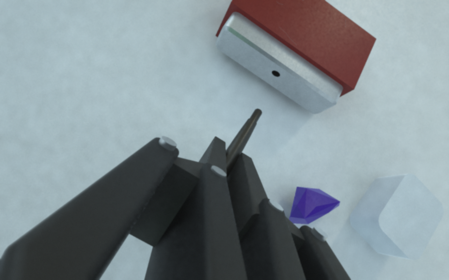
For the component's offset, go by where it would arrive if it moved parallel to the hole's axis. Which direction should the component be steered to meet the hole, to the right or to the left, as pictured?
It should be steered to the left.
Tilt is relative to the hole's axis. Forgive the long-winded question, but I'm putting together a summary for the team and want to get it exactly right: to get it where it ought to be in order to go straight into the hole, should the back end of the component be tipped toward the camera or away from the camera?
Away
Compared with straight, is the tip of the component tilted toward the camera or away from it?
The tip is tilted 13° away from the camera.
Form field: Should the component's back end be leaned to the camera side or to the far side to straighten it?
The back end should be leaned 13° to the far side.
